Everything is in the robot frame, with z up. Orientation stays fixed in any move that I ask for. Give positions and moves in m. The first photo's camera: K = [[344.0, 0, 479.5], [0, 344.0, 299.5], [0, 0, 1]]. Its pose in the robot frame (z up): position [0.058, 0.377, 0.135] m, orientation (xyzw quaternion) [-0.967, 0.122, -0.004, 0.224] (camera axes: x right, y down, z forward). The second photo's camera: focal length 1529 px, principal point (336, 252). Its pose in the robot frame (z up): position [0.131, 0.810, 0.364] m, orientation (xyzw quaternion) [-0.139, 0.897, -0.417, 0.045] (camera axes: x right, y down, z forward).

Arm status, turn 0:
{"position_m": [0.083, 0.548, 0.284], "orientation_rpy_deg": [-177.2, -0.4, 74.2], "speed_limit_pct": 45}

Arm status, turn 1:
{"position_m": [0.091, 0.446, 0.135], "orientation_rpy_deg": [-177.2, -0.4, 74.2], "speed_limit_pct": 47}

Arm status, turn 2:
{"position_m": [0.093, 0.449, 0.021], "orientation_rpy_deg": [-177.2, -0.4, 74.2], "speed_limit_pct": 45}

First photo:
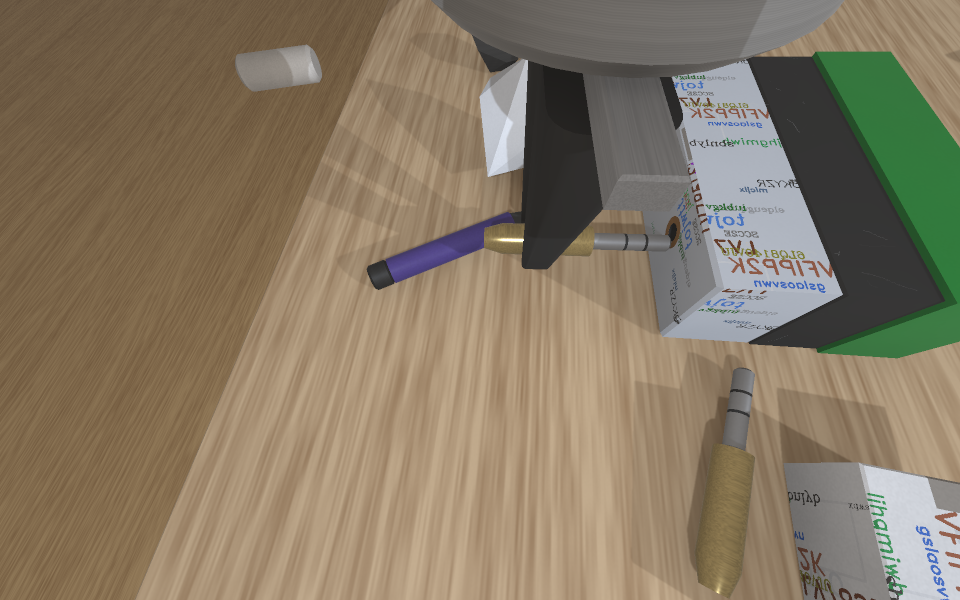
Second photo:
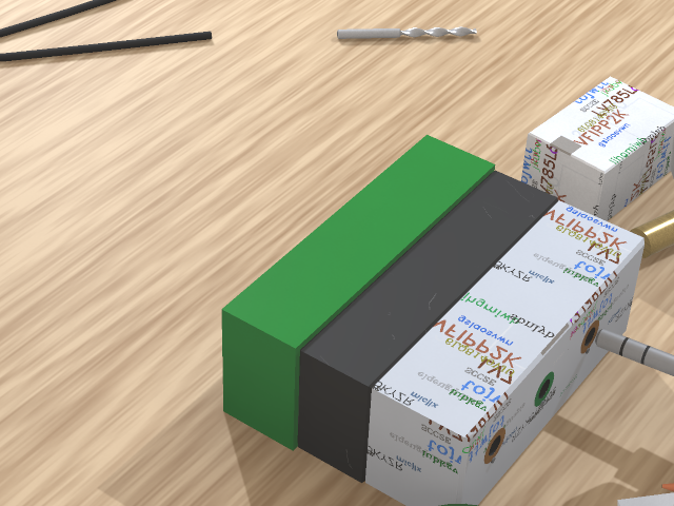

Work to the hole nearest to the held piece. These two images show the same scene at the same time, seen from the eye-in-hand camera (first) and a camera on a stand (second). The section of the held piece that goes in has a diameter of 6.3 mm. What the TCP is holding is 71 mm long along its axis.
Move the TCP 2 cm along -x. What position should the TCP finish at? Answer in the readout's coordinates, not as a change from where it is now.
[0.073, 0.449, 0.021]

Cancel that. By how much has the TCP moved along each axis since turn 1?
[0.002, 0.003, -0.114]

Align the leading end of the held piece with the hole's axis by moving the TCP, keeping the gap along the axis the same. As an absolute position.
[0.094, 0.453, 0.023]
